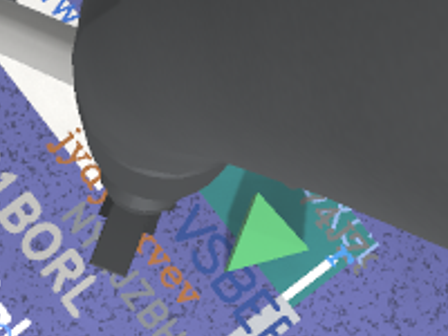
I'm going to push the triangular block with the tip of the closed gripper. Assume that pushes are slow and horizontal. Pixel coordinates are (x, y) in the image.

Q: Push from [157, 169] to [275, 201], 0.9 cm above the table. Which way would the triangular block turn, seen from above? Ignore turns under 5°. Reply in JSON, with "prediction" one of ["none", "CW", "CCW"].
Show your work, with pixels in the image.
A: In the image, it goes mostly right.
The center of mass is at [262, 238].
The push's line passes above the center of mass.
Pushing right, above the center of mass, turns it clockwise.
Answer: {"prediction": "CW"}
